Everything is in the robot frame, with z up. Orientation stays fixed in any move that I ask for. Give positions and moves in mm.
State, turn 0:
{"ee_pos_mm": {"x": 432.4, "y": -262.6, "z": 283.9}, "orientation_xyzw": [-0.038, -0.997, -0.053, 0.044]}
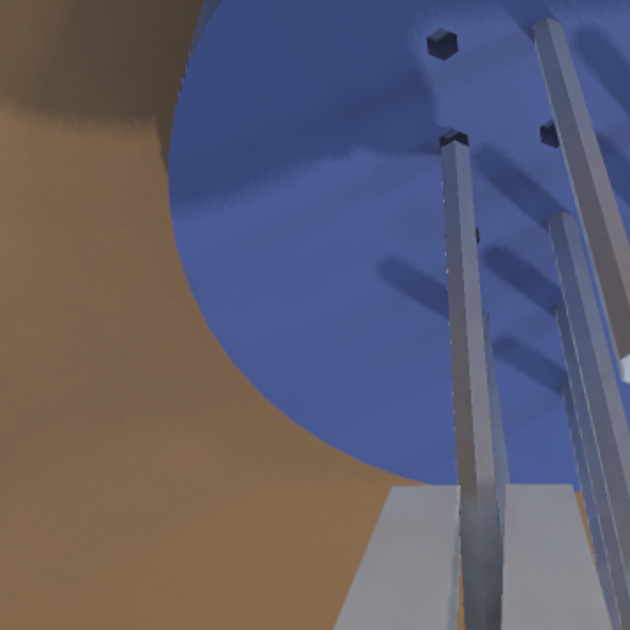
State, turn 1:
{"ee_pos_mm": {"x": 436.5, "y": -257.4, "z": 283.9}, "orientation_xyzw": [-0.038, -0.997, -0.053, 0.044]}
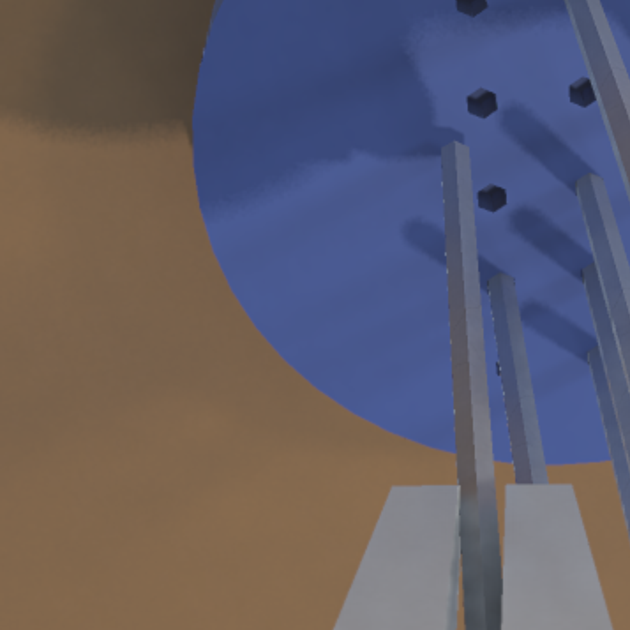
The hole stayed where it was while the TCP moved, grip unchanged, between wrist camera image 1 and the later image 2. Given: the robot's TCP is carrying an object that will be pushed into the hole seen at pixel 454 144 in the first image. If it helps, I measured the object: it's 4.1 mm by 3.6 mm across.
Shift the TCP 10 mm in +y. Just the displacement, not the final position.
{"x": 0.0, "y": 10.0, "z": 0.0}
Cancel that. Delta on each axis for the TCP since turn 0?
{"x": 4.1, "y": 5.2, "z": 0.0}
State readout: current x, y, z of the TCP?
{"x": 436.5, "y": -257.4, "z": 283.9}
